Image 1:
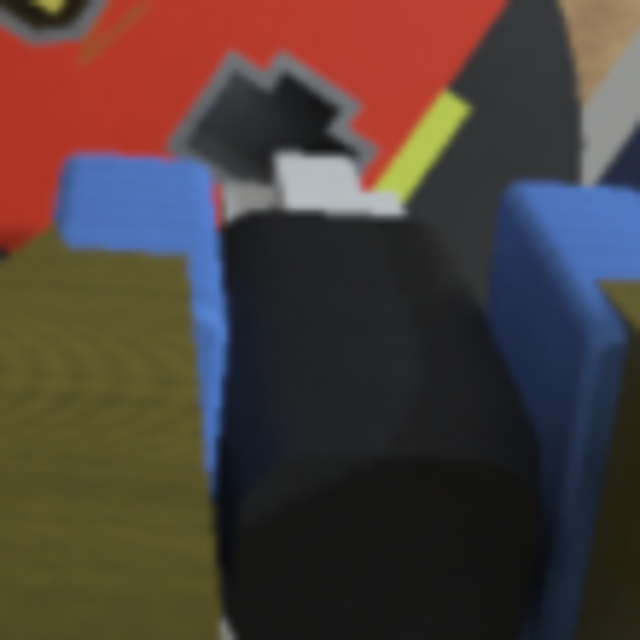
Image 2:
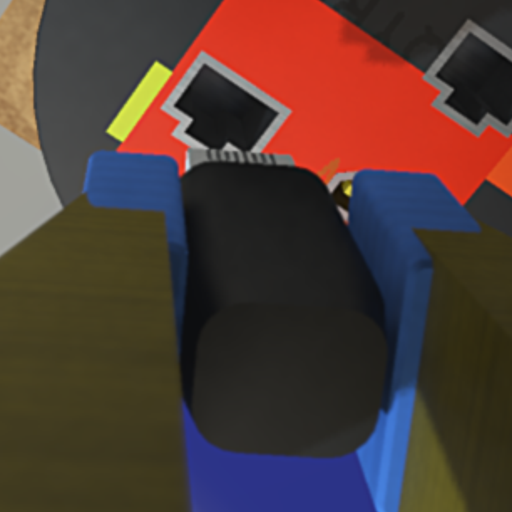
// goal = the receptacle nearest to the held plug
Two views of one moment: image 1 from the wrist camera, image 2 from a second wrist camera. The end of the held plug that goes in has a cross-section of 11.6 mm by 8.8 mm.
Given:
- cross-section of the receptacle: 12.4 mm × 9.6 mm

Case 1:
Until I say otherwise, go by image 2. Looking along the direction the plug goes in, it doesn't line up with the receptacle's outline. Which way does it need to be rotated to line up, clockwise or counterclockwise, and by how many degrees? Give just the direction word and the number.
clockwise 30
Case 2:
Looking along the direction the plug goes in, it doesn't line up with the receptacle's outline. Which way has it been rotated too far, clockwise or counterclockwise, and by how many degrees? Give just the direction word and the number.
counterclockwise 30
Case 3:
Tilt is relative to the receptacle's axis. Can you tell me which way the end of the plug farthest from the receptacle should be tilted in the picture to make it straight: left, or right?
Left
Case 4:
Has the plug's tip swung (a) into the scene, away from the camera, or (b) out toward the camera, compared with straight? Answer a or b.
a
